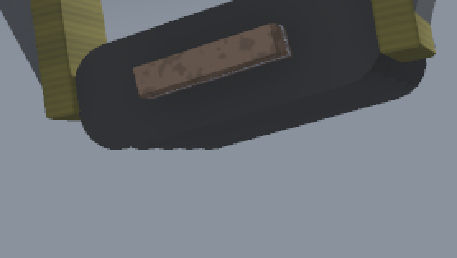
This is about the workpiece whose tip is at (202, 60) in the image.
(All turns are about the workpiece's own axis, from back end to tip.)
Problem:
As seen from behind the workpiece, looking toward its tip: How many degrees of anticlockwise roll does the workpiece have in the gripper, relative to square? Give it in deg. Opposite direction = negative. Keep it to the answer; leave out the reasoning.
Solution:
-6

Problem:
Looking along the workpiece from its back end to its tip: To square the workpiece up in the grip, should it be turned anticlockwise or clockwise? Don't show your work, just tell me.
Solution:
Anticlockwise
